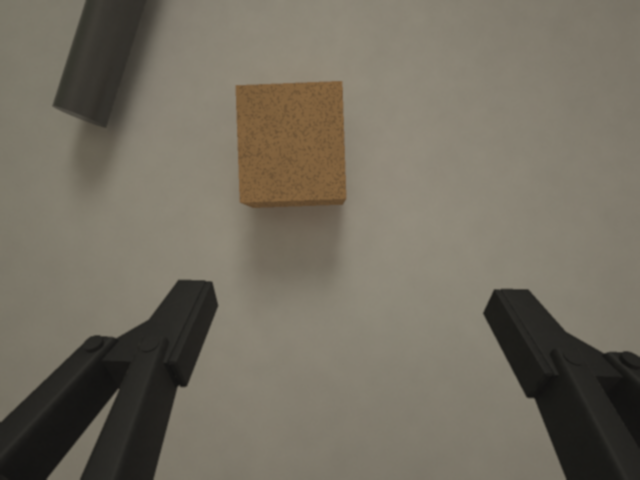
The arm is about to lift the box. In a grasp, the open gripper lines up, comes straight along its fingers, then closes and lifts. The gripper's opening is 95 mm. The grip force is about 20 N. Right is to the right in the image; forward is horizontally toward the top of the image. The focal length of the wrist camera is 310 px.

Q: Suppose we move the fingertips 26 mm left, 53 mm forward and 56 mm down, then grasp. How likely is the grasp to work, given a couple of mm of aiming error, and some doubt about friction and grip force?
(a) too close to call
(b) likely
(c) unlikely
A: a
